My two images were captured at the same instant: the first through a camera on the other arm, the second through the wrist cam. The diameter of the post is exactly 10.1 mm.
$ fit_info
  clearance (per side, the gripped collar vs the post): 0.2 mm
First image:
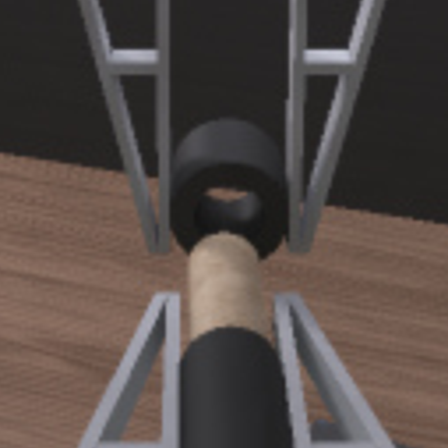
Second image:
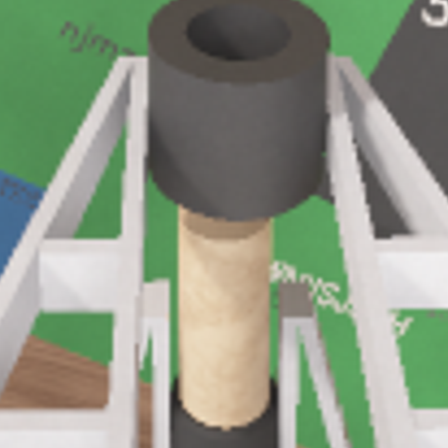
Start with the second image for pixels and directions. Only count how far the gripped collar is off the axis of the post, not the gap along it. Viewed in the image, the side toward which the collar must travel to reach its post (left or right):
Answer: Left
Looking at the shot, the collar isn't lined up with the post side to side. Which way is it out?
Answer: Right
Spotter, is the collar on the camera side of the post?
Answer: Yes
